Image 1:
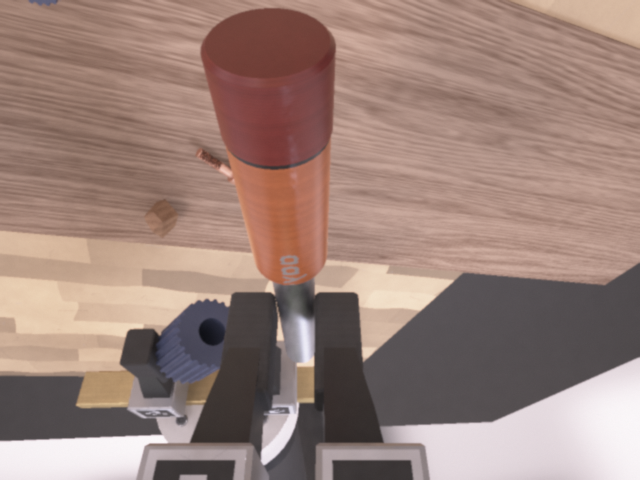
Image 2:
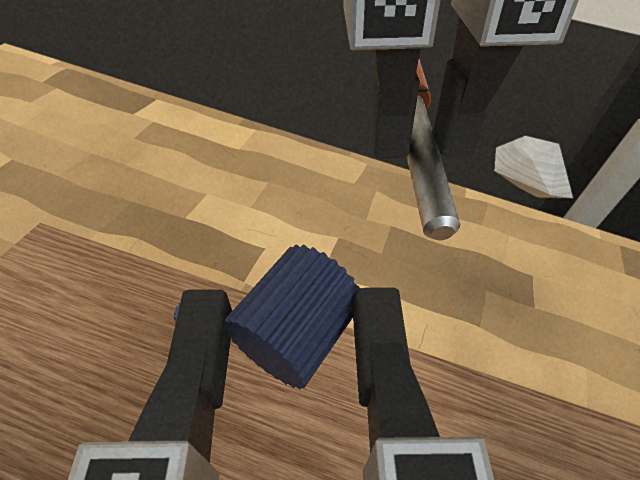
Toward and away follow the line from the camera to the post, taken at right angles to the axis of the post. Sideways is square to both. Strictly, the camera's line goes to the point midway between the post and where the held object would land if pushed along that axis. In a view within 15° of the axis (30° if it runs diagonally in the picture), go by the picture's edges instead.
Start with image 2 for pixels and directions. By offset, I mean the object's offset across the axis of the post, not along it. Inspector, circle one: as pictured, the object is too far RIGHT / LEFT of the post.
Left
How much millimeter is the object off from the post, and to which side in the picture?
30 mm to the left
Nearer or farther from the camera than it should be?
farther
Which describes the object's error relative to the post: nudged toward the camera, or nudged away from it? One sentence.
It's nudged away from the camera.
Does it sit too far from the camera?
Yes.
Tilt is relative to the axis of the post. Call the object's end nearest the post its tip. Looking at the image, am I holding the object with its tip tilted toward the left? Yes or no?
No
